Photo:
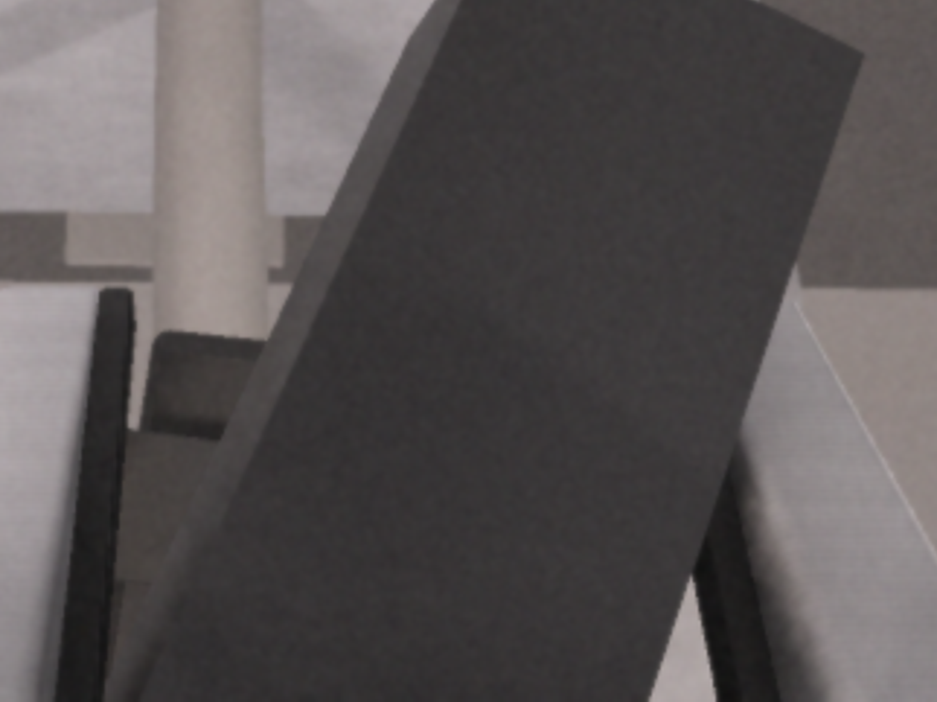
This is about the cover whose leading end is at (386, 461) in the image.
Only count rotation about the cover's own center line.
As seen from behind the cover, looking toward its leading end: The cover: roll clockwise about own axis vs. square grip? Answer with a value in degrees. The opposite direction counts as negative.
24.6
